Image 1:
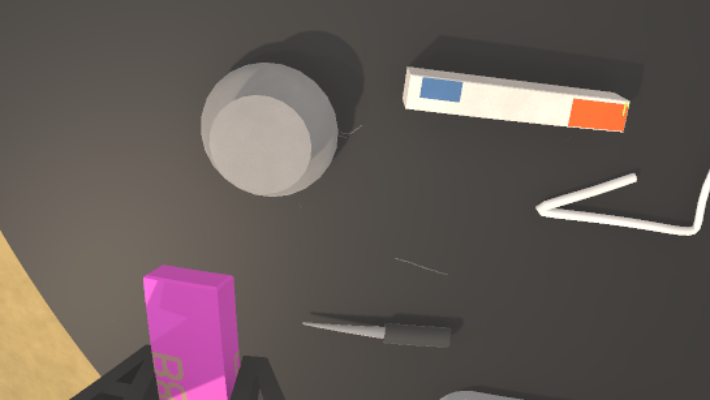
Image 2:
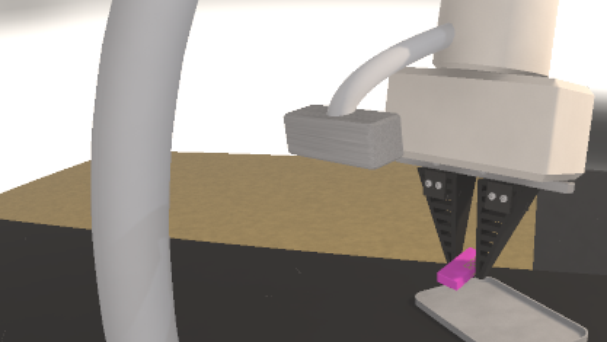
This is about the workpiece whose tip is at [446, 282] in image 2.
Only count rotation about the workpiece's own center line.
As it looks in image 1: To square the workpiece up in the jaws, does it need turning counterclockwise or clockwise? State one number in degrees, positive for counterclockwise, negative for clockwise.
+10

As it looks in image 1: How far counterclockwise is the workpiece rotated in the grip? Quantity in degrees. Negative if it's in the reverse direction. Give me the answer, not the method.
-10

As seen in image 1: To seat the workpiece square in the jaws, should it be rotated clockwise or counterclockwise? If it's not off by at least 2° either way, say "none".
Counterclockwise

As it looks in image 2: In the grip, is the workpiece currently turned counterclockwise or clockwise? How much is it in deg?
Clockwise, 10°
